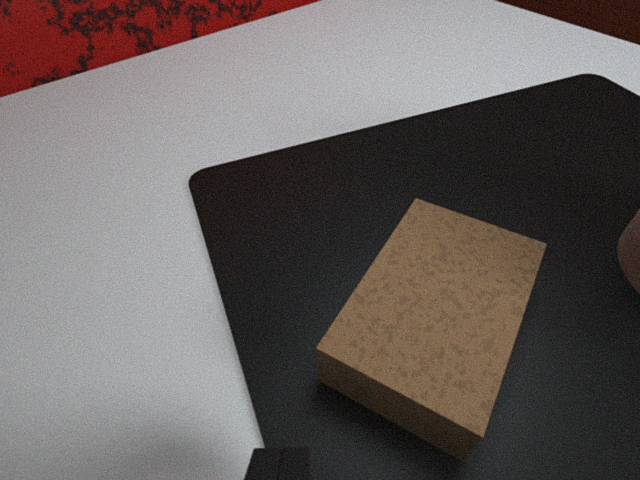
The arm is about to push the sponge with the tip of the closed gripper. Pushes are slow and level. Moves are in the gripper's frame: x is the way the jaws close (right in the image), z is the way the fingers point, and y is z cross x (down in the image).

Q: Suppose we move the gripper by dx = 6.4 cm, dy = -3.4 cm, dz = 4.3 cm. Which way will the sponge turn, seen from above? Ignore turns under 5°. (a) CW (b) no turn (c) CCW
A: c
